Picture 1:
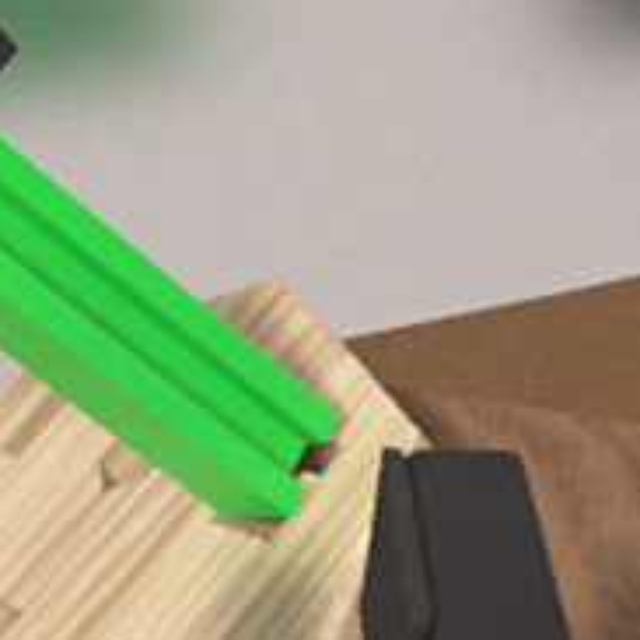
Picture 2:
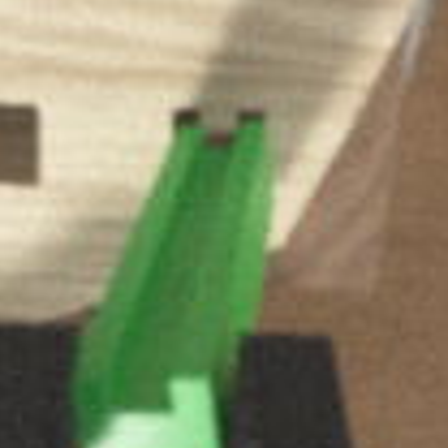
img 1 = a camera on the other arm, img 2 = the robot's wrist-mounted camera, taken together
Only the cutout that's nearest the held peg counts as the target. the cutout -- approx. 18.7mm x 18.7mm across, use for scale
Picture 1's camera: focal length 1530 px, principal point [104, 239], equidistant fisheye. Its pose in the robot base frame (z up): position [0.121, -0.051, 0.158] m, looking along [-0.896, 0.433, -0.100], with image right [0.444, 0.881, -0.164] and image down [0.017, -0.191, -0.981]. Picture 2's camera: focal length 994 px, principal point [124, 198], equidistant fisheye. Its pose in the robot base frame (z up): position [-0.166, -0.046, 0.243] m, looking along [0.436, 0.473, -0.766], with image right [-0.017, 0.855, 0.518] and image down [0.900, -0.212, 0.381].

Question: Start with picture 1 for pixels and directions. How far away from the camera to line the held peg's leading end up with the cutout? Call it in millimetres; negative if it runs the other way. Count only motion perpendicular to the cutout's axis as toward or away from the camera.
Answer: 1.1
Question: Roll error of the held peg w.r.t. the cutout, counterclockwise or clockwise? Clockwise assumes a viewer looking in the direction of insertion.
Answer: counterclockwise
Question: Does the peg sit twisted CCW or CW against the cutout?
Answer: It sits twisted 10° CCW.
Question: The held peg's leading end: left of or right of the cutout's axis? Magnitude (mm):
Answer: right, 2.7 mm
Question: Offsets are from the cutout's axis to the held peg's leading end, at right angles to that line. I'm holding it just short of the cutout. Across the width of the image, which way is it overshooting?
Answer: To the right.
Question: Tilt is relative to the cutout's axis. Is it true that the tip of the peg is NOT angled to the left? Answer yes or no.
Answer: yes
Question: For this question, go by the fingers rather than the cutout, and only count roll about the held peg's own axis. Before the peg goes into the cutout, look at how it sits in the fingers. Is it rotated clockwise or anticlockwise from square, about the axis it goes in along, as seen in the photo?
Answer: It's rotated anticlockwise from square.
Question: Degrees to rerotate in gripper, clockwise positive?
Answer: +10°
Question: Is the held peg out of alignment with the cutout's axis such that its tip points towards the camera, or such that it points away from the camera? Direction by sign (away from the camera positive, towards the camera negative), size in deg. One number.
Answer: 2
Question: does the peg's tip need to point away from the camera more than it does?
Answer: no
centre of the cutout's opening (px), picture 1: [272, 483]
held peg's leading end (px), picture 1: [280, 467]
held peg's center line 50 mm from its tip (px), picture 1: [48, 286]
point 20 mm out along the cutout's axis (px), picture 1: [197, 401]
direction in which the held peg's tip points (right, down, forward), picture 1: [0.72, 0.59, 0.36]
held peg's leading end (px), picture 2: [227, 164]
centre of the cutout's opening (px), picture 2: [216, 152]
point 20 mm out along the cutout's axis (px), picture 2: [219, 193]
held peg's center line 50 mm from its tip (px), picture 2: [193, 282]
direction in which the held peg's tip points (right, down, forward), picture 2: [0.20, -0.42, 0.89]
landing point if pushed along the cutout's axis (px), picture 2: [226, 161]
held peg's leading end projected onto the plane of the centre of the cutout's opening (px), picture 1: [287, 474]
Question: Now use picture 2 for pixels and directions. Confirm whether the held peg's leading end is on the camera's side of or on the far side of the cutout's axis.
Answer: far side
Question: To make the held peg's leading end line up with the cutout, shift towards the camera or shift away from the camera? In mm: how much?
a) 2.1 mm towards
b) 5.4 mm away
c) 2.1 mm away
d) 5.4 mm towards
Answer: a
